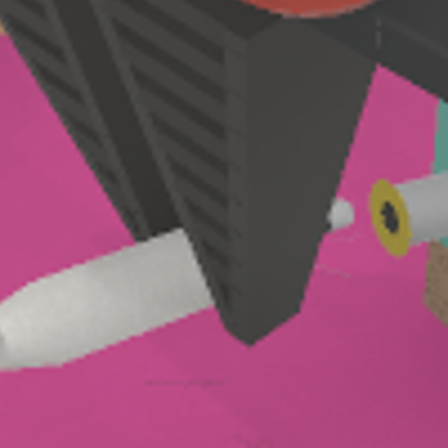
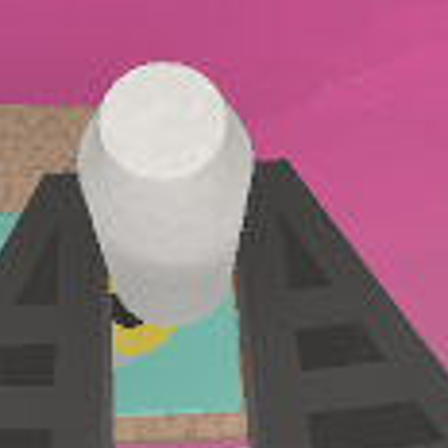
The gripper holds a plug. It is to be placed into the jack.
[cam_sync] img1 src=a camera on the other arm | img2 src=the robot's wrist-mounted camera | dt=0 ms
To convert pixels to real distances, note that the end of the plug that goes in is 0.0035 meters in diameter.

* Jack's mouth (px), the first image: (390, 218)
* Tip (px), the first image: (347, 210)
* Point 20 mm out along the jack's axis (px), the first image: (243, 254)
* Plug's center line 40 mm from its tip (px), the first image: (79, 310)
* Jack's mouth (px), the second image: (129, 307)
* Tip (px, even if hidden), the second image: (173, 299)
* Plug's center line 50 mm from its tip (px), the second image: (163, 130)
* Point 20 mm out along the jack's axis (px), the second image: (168, 257)
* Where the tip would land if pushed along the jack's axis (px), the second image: (165, 307)
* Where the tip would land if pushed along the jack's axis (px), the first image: (375, 203)
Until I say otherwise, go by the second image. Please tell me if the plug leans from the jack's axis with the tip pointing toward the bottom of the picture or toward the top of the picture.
Up
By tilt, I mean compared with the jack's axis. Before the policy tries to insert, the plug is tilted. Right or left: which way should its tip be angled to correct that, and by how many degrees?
Left, 12 degrees
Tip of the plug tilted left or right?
Right
